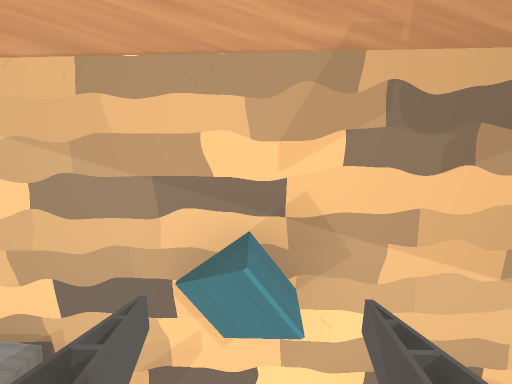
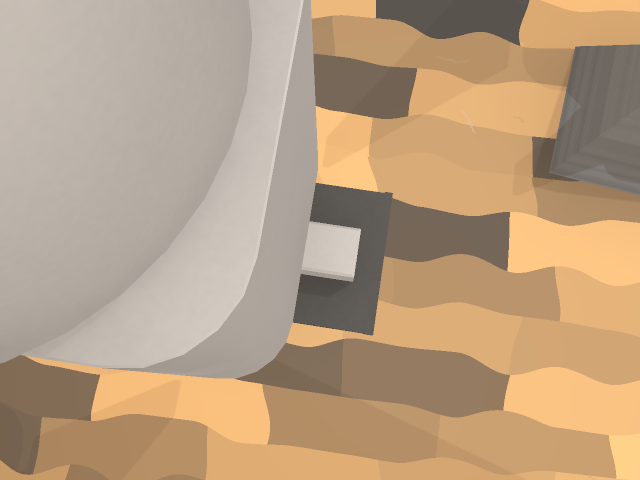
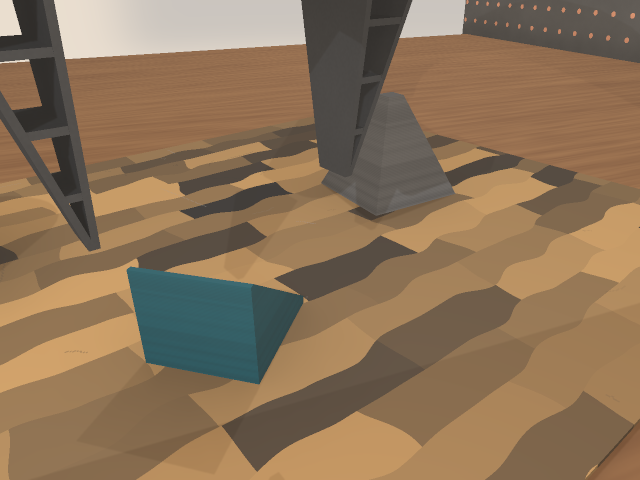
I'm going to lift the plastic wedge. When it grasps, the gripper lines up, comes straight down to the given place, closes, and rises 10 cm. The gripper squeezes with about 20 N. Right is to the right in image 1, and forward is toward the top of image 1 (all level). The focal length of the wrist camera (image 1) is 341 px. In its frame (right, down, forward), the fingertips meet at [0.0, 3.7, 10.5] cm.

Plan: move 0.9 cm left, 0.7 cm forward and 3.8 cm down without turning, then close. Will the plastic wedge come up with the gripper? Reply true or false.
false
